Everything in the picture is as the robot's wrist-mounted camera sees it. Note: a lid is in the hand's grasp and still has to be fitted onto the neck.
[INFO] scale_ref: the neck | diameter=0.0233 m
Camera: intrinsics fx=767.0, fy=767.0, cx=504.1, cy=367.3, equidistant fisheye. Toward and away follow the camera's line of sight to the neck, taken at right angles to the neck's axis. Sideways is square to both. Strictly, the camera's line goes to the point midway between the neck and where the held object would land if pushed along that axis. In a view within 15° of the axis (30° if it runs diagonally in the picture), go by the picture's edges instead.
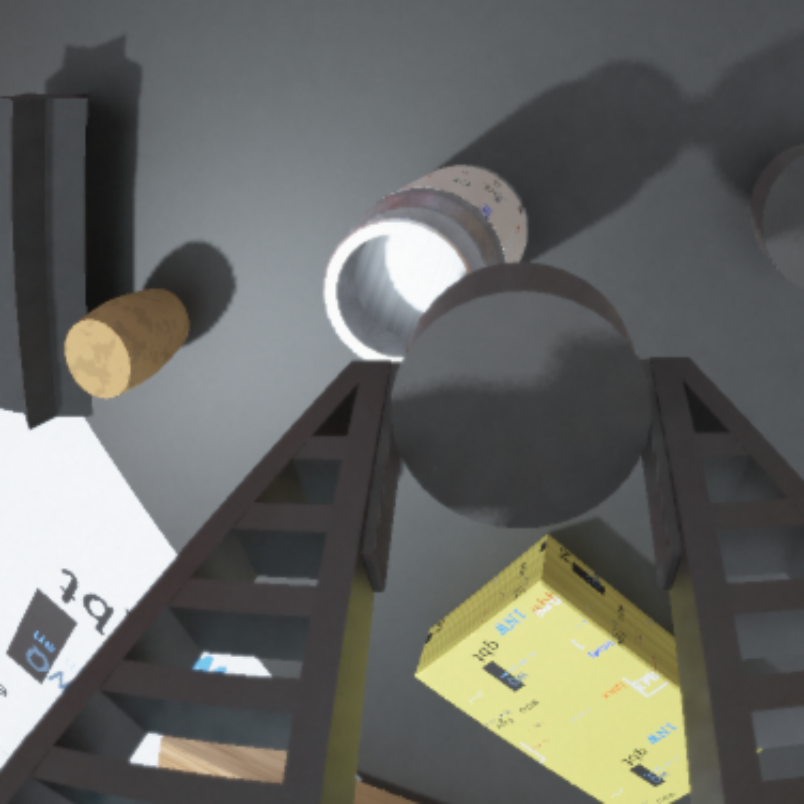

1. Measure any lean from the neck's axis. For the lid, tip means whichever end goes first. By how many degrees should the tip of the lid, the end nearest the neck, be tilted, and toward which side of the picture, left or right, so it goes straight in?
6° to the right
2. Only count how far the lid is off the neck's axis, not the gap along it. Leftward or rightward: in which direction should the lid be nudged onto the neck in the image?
Leftward
